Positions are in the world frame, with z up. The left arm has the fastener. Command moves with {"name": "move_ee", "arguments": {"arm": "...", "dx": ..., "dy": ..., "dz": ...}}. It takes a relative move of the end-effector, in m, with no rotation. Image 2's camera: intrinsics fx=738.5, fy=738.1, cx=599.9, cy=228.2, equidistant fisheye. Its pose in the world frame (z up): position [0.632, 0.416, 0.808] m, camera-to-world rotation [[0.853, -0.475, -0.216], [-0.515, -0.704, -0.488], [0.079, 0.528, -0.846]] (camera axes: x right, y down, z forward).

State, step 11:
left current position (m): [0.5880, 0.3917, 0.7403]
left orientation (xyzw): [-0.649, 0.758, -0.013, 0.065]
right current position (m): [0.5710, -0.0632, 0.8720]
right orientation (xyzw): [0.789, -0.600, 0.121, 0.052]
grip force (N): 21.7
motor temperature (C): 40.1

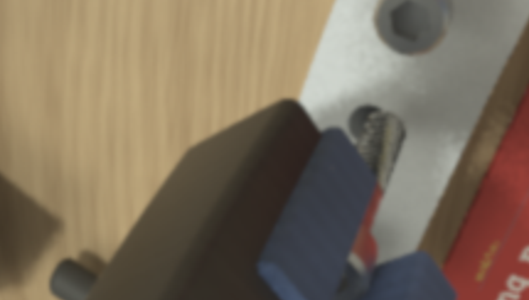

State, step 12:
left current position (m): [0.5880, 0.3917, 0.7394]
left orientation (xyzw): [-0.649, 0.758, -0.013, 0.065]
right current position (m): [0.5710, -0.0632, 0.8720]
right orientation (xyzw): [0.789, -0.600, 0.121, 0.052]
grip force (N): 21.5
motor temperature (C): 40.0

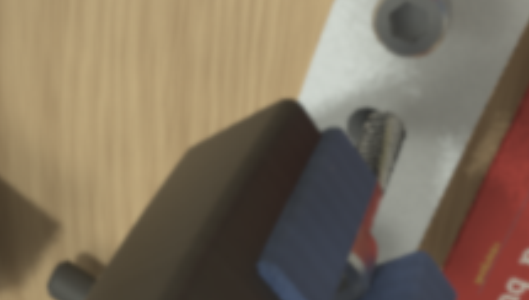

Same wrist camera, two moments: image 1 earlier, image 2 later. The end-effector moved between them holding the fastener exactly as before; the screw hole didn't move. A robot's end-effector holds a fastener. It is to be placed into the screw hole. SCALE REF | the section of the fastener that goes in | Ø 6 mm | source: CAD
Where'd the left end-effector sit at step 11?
[0.5880, 0.3917, 0.7403]
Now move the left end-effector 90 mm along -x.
{"name": "move_ee", "arguments": {"arm": "left", "dx": -0.0900, "dy": 0.0000, "dz": 0.0000}}
